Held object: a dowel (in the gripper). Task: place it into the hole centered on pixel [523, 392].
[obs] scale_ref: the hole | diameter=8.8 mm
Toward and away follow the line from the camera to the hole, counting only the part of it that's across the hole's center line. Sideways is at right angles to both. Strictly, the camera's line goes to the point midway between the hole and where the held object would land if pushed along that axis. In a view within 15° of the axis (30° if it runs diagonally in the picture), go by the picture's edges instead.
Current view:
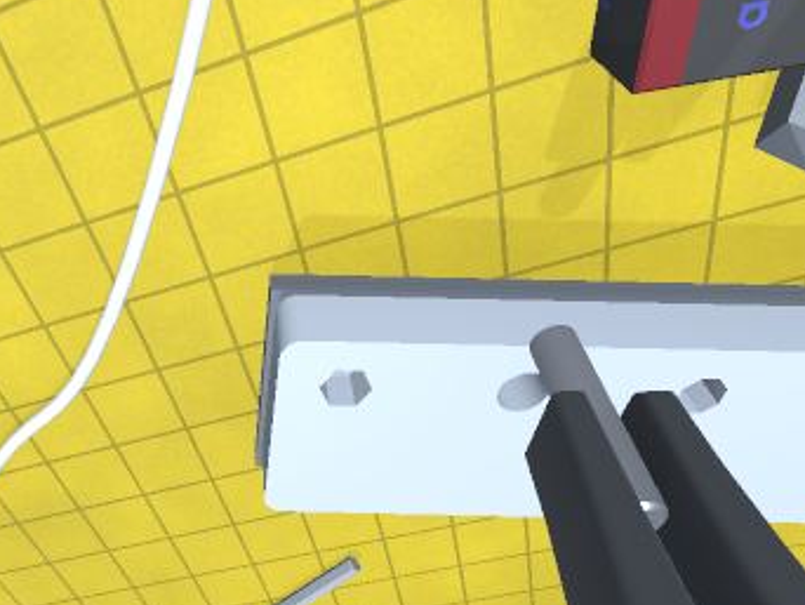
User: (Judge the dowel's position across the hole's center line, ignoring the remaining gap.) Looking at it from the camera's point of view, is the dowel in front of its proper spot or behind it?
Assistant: front

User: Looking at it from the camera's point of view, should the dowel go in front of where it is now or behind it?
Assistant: behind

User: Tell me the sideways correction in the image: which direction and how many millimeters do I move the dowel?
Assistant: Left, 7 mm

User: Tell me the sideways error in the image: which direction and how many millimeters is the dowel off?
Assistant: Right, 7 mm
